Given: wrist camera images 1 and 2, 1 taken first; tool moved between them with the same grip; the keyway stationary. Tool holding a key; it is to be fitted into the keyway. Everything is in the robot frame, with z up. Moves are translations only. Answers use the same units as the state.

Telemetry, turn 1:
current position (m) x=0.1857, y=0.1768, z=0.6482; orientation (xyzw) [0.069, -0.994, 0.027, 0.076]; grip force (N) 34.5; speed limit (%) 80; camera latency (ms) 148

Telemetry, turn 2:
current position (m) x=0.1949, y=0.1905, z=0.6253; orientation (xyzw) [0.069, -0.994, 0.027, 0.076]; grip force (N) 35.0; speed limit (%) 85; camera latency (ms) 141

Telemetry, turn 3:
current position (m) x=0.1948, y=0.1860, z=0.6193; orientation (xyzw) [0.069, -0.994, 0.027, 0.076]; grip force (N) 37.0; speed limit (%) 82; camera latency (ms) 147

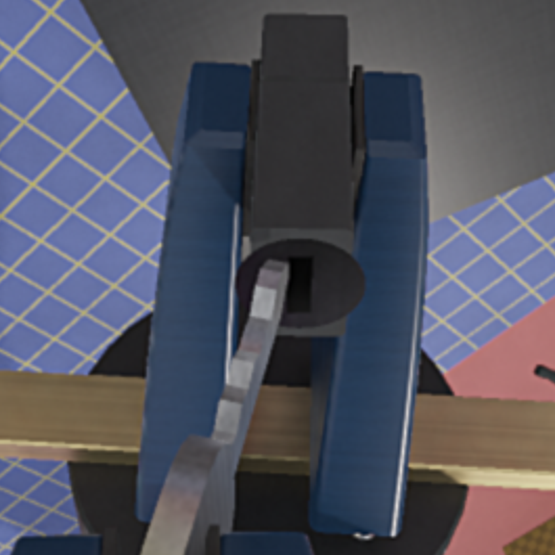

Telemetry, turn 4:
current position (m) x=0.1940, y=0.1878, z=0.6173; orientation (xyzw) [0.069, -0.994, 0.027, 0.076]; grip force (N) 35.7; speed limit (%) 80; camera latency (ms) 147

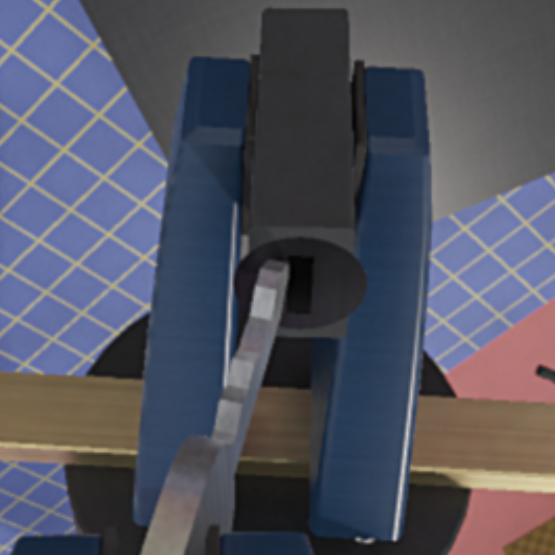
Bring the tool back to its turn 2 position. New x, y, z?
x=0.1949, y=0.1905, z=0.6253
